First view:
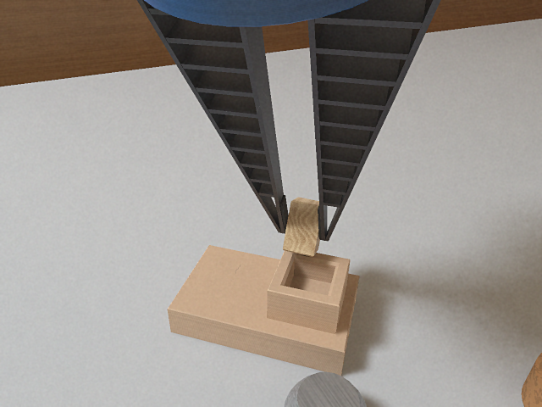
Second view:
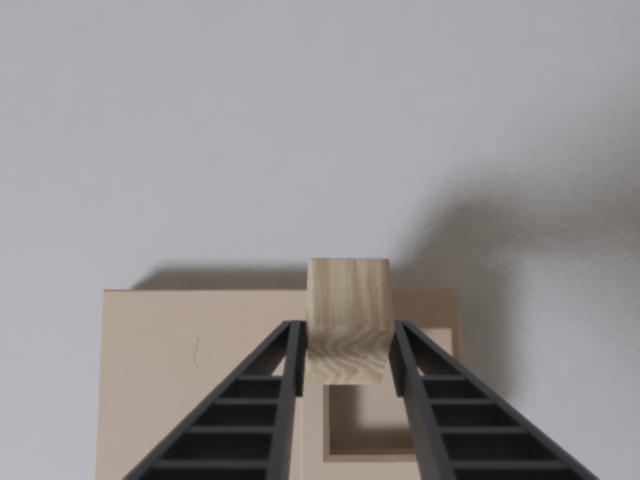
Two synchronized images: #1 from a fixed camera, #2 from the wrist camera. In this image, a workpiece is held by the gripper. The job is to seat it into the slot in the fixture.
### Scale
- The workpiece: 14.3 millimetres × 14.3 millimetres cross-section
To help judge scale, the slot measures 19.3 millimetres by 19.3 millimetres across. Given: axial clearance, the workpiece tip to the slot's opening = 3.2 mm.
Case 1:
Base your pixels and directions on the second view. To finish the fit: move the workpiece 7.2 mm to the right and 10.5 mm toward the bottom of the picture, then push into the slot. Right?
No. Swing the workpiece's tail end 26 deg toward the bottom of the picture, pivoting on its leading end. Then make that move, and guide it straight in.
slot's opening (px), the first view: [310, 273]
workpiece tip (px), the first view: [300, 250]
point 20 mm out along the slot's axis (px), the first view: [313, 237]
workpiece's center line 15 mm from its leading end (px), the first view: [306, 218]
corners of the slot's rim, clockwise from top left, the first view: [294, 255], [336, 264], [328, 293], [283, 283]
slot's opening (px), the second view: [377, 405]
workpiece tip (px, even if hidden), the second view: [341, 352]
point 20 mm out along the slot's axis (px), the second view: [388, 412]
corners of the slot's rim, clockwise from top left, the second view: [329, 356], [424, 356], [427, 455], [329, 455]
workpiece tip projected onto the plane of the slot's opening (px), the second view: [341, 352]
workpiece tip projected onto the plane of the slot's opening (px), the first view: [300, 255]
